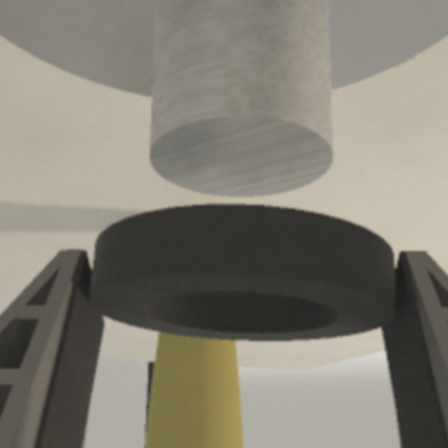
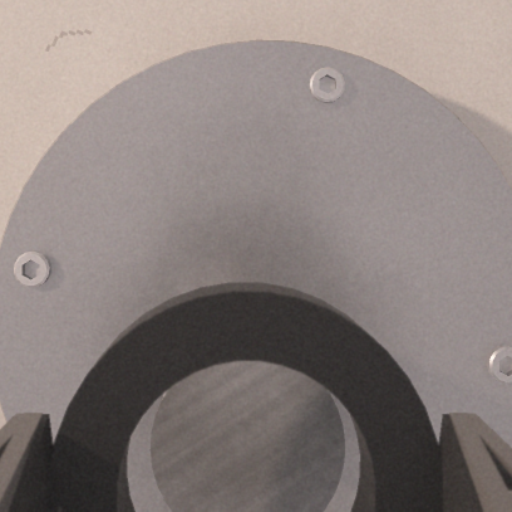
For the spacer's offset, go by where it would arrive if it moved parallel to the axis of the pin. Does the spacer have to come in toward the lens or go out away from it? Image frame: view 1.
in

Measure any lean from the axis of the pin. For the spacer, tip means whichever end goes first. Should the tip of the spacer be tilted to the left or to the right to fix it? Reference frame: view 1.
The tip should be tilted to the left.

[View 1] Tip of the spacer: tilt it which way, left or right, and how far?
2.1° to the left

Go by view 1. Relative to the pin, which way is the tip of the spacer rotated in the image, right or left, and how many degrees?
Right, 2.1 degrees
